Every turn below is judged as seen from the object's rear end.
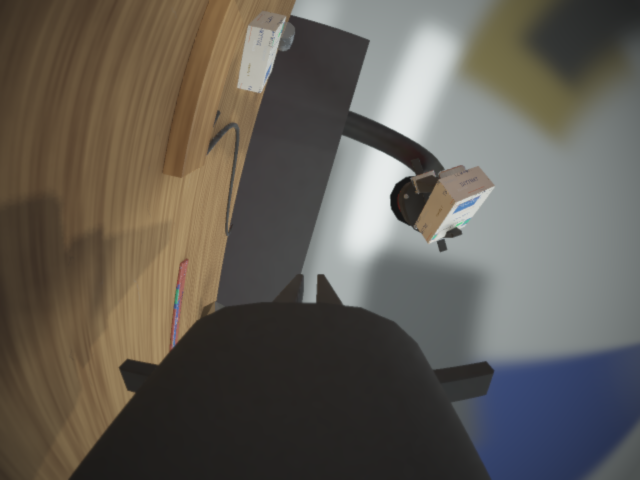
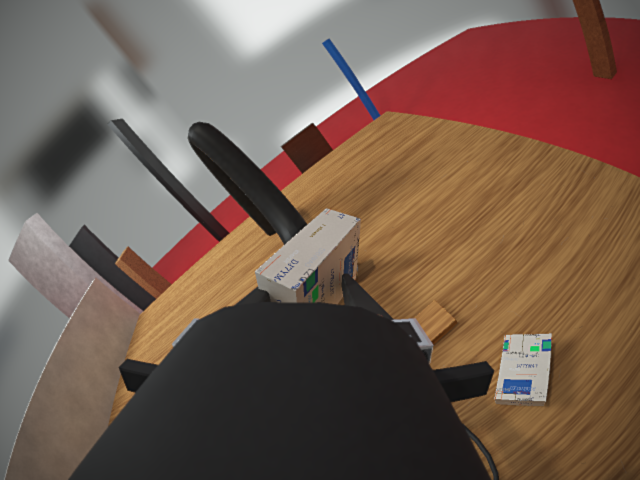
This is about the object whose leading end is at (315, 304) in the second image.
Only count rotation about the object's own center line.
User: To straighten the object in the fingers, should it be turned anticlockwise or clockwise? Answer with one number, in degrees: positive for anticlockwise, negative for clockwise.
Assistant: 32

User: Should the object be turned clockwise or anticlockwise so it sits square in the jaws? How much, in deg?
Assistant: Anticlockwise, 32°
